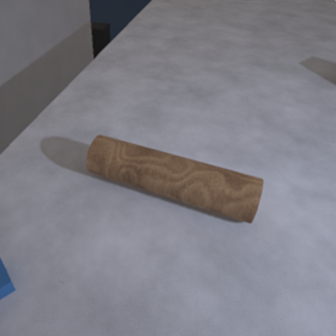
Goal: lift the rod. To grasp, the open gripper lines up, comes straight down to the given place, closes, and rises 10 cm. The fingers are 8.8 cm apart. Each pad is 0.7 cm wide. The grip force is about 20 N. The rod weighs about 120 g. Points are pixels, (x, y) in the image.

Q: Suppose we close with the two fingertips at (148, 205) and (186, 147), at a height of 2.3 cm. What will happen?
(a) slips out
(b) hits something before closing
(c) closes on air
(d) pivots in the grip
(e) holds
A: e
